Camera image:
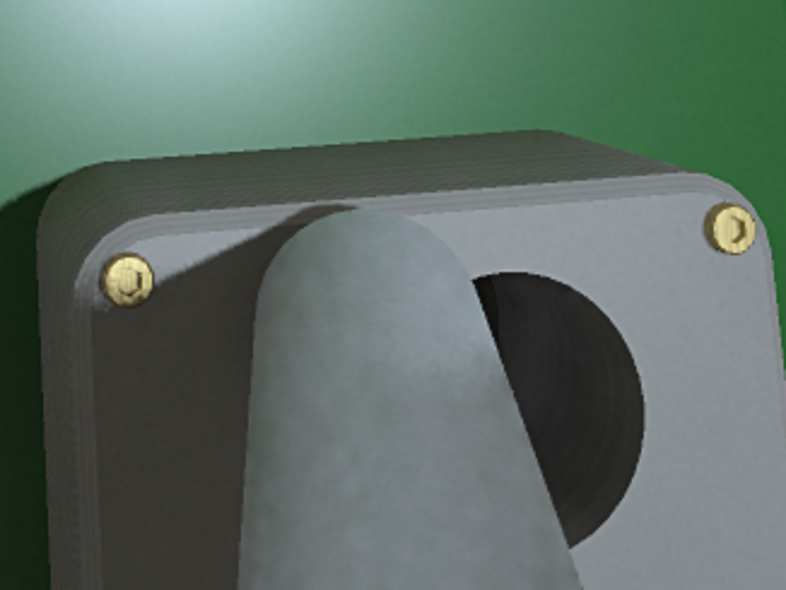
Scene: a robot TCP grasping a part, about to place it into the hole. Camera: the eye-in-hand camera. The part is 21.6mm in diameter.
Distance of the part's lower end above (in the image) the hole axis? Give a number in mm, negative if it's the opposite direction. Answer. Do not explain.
10.5

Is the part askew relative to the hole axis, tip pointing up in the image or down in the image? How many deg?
6° up

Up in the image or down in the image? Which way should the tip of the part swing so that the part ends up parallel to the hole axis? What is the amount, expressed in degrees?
6° down

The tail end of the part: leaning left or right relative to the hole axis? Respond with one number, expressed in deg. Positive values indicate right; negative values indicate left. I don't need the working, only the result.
-14

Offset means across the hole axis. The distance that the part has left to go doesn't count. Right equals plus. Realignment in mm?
16.1 mm

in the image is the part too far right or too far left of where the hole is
too far left

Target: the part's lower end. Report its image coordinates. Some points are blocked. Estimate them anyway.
x=367, y=319

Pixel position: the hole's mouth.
x=514, y=415

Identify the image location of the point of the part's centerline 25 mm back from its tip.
x=381, y=420

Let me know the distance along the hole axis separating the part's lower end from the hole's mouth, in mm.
4.1

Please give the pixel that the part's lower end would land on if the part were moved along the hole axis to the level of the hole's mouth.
x=355, y=309
